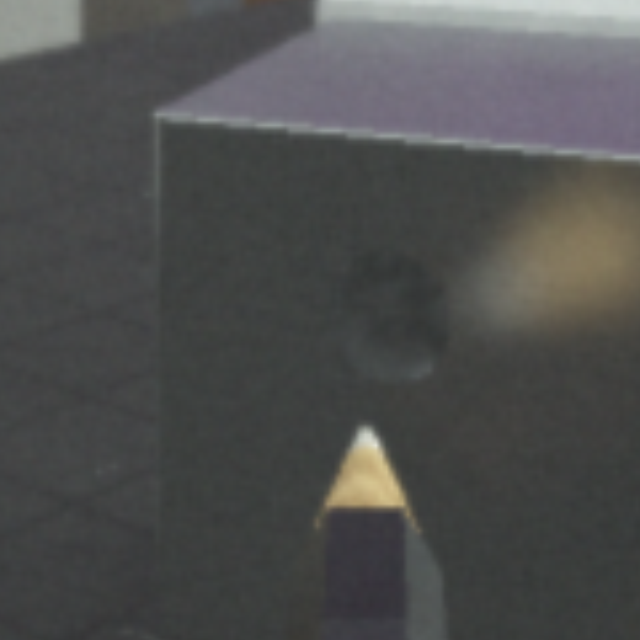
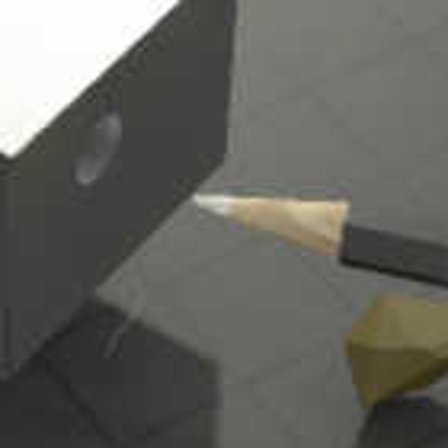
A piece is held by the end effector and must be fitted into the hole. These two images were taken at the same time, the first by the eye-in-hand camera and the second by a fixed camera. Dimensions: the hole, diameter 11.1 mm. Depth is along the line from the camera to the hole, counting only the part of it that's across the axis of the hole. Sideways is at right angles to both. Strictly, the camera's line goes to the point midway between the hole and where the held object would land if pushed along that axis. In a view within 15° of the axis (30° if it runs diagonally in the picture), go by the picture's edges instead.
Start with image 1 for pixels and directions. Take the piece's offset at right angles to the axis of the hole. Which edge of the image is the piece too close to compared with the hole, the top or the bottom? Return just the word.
bottom
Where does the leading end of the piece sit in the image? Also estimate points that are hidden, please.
(365, 435)
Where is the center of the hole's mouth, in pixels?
(388, 316)
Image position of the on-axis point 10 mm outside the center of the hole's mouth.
(347, 357)
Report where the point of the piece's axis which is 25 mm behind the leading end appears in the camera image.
(365, 586)
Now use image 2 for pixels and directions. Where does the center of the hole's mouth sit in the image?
(98, 149)
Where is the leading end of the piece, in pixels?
(194, 199)
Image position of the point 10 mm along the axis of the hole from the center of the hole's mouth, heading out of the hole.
(153, 178)
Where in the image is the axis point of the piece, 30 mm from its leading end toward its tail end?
(392, 242)
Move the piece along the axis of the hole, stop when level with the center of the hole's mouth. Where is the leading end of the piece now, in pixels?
(111, 155)
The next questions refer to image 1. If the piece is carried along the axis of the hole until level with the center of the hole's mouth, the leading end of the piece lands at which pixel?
(426, 366)
